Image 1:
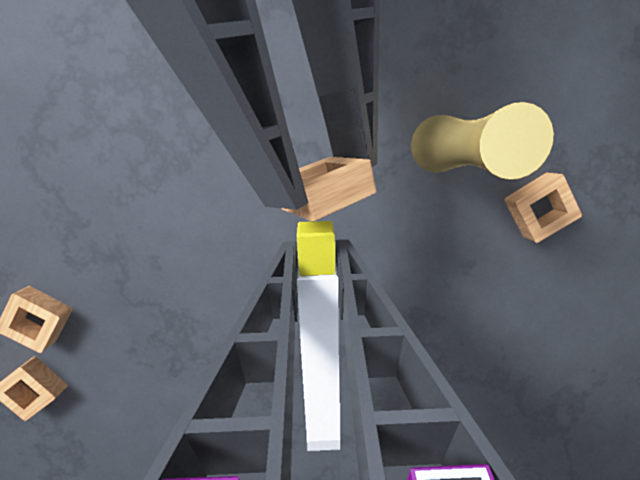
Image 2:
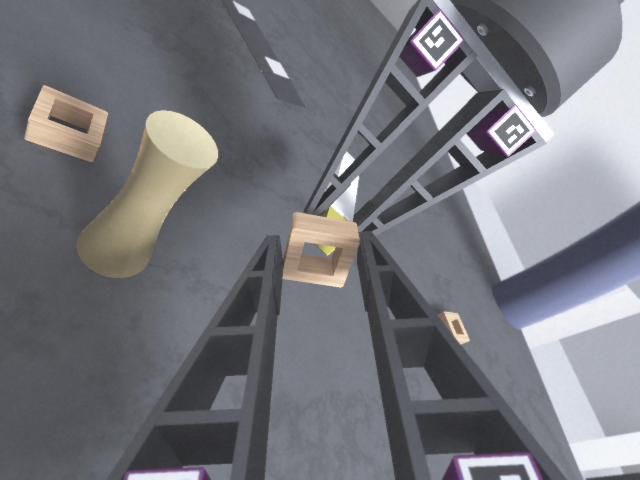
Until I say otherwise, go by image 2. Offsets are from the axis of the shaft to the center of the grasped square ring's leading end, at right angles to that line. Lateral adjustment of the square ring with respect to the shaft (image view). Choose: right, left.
Right
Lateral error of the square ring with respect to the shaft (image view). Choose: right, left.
Left
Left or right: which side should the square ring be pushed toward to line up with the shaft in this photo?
right
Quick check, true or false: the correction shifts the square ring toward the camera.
False
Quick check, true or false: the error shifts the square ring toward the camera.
True
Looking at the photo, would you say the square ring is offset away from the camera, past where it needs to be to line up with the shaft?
No
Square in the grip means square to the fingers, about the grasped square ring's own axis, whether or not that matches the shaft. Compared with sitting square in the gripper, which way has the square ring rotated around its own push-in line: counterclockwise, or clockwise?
It has rotated clockwise, by 15.0 degrees.
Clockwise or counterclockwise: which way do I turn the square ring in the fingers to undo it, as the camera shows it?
counterclockwise
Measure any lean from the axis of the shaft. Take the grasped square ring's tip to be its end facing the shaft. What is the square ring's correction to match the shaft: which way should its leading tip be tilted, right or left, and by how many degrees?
Right, 11.1 degrees
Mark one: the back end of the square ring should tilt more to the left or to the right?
left
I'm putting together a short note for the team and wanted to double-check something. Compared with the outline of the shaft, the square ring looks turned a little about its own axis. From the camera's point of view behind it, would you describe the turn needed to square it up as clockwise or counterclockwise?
Clockwise
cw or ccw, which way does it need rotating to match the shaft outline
cw
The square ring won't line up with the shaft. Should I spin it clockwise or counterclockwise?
Spin it 29.3° clockwise.
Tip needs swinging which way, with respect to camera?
Away from the camera.
